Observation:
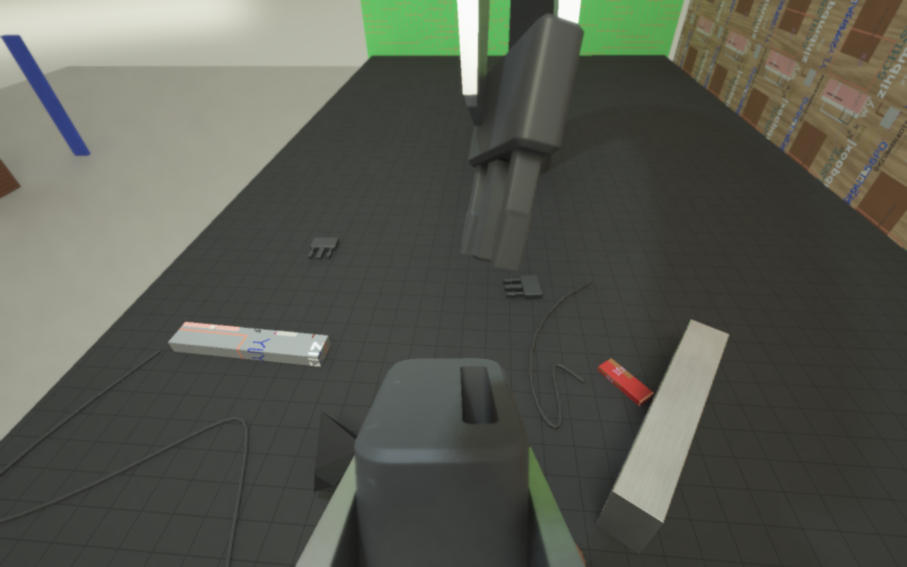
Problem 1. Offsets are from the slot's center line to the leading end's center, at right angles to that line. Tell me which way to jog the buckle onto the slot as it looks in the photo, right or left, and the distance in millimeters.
Left, 2 millimeters
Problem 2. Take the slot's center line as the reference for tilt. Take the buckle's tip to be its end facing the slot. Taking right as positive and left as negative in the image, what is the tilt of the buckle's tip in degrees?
-11°
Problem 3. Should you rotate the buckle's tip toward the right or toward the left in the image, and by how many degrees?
Toward the right, 11°
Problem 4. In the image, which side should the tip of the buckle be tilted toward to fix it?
Right
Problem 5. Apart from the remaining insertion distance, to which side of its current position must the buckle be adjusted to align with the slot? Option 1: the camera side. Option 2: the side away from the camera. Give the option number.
1
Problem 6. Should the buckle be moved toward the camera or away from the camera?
toward the camera
